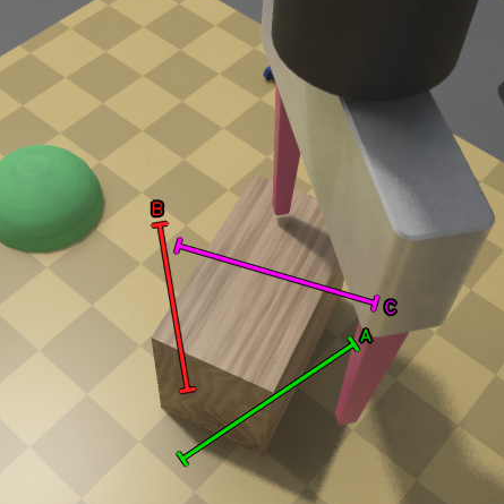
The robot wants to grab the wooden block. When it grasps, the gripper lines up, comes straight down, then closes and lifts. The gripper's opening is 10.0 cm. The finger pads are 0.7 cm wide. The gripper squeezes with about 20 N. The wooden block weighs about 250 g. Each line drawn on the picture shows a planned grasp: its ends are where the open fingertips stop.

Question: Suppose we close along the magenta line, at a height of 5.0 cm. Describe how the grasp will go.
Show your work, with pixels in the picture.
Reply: Open fingertips: [178, 245] and [375, 303]
Way in: clear.
The fingers overlap it by 2.2 cm from their tips.
Width at the pads: 5.7 cm
Once gripped, the pads press on it about 5° from head-on.
Weight: about 250 g
Center of mass: [258, 313], 1.6 cm horizontally from the middle of where it's gripped
The pads can hold that.
Answer: It's held firmly, and lifts cleanly.
